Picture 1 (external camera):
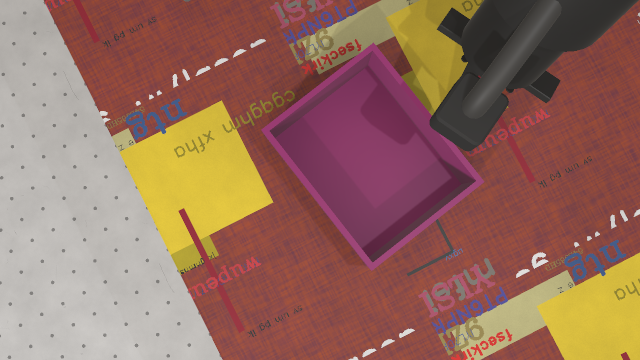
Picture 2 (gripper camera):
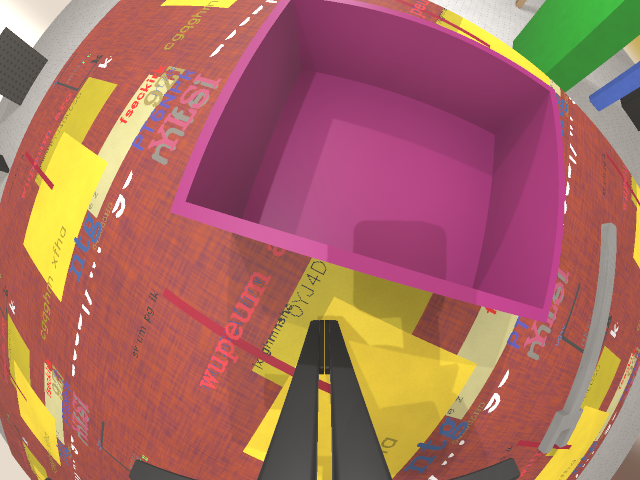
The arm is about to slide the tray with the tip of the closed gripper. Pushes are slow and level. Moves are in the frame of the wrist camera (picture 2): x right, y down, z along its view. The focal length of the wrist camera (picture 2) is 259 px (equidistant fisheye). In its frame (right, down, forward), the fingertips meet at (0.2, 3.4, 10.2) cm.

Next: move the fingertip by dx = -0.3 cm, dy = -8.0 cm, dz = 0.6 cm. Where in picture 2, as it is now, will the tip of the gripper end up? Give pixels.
(318, 134)

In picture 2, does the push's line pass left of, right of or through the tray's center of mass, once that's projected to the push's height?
Left of it

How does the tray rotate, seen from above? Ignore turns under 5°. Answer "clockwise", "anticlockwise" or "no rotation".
clockwise

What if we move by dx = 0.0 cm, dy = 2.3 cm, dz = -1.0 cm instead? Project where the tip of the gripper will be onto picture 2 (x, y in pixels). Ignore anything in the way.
(324, 384)

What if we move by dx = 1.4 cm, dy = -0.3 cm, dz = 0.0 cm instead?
(357, 316)

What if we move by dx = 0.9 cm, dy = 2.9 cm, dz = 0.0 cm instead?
(345, 382)
